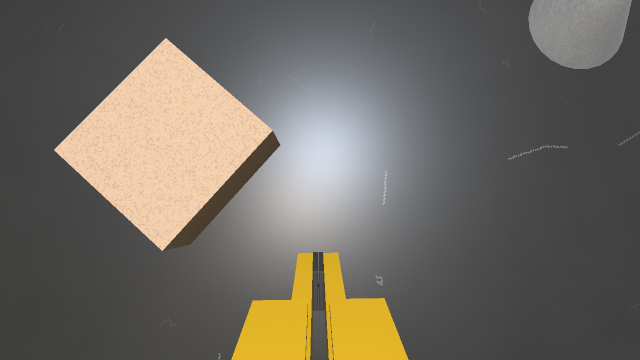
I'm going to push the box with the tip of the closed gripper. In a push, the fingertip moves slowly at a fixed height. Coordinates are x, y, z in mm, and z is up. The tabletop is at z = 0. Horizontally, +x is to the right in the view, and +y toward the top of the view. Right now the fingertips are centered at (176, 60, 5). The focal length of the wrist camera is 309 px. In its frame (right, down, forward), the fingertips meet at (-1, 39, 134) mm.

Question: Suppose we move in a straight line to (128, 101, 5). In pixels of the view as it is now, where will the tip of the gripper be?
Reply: (212, 174)

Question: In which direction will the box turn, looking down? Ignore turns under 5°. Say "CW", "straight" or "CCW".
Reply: straight
